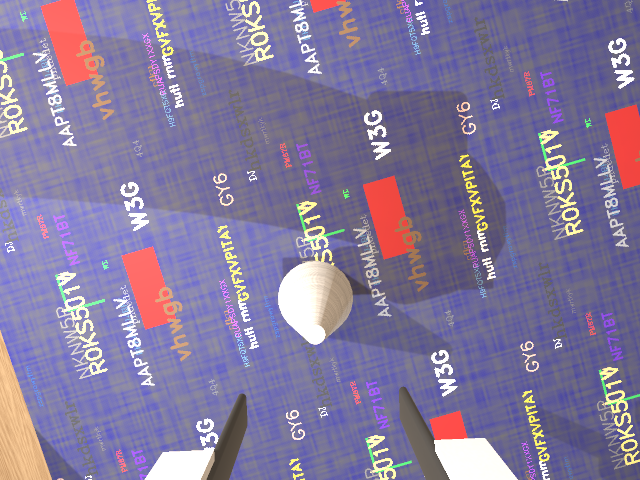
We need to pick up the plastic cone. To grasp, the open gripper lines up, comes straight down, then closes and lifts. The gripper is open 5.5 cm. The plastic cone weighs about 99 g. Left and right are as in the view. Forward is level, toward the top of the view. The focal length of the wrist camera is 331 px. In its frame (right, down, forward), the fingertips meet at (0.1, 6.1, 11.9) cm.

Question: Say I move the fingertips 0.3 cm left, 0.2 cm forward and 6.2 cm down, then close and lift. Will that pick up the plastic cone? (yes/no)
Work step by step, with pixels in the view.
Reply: Open fingertips: (265, 342) and (365, 338)
Their height above the table: 9.3 cm
Way in: clear.
Between the pads: nothing. They close 0.2 cm short of it.
Answer: no

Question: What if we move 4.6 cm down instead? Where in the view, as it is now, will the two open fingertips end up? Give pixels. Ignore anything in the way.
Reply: (266, 358) and (376, 354)

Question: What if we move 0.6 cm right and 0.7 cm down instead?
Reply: (265, 399) and (408, 393)

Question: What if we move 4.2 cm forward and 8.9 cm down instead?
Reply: (276, 264) and (364, 261)

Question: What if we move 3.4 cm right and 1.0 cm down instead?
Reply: (338, 396) and (478, 390)
